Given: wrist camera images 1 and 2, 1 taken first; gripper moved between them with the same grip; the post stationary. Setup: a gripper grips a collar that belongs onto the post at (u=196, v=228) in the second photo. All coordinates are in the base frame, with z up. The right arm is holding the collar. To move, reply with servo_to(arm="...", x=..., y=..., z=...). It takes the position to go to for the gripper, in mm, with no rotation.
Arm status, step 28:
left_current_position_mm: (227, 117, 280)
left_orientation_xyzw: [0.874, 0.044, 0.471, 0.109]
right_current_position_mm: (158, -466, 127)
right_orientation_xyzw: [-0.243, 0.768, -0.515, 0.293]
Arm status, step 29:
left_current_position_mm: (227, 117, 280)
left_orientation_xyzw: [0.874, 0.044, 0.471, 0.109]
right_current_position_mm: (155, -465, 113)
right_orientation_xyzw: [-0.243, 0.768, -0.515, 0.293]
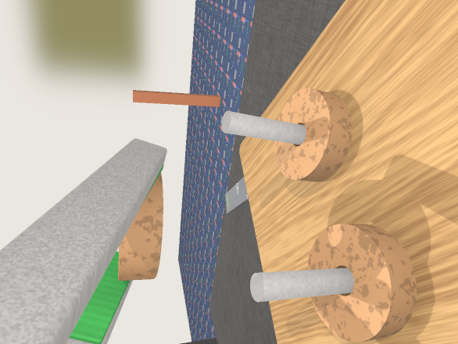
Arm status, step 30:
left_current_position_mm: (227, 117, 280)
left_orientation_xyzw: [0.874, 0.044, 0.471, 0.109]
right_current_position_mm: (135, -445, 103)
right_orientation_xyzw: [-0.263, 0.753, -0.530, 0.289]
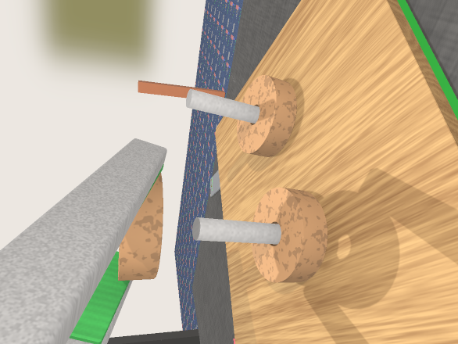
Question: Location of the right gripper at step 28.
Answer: (158, -466, 127)
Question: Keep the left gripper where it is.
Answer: servo_to(arm="left", x=227, y=117, z=280)
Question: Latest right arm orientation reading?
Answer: [-0.263, 0.753, -0.530, 0.289]
